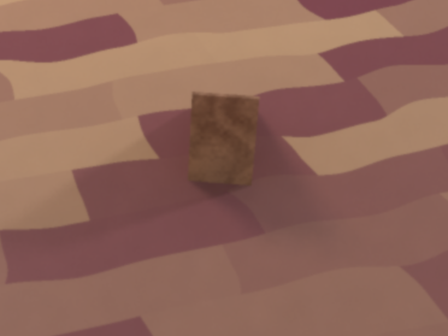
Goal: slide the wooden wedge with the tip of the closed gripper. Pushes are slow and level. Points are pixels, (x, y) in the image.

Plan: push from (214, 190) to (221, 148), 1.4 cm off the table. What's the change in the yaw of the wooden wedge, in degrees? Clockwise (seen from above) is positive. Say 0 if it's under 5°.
0
